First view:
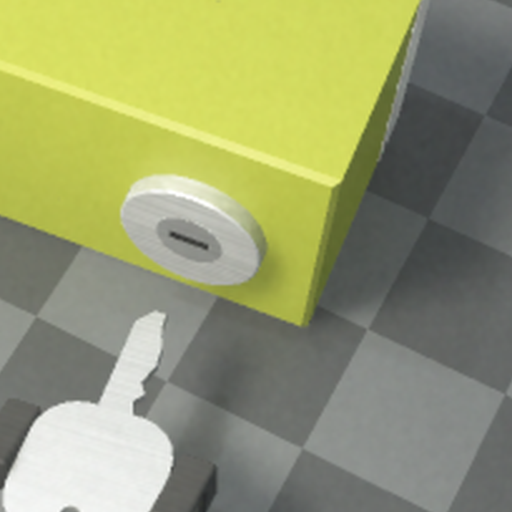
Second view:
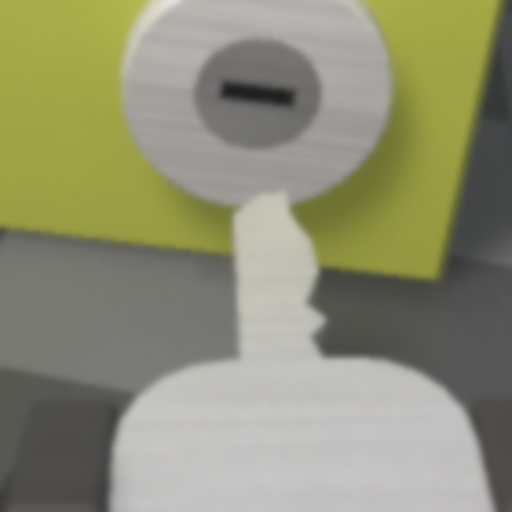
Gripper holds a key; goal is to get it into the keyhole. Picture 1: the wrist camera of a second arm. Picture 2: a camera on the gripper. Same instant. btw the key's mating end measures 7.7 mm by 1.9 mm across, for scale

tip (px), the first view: (161, 315)
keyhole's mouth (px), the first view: (188, 240)
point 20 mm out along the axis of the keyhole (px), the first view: (148, 324)
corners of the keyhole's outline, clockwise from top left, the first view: (169, 230), (208, 244), (207, 250), (169, 236)
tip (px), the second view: (273, 201)
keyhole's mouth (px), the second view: (257, 94)
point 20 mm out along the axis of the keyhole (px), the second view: (262, 215)
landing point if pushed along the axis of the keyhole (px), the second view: (268, 100)
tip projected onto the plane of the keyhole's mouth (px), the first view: (194, 244)
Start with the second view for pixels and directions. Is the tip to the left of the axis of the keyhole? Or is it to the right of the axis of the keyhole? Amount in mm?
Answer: right, 1.1 mm
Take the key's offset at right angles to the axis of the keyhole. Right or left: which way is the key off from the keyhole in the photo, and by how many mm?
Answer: Right, 1.1 mm
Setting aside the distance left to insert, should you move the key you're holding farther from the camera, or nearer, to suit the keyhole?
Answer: Nearer
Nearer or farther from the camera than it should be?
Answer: farther
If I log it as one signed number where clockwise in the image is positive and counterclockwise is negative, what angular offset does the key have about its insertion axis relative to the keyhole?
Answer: -9°
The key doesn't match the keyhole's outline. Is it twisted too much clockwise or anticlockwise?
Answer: anticlockwise
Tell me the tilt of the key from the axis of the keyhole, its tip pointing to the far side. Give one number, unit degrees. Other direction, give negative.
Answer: 0
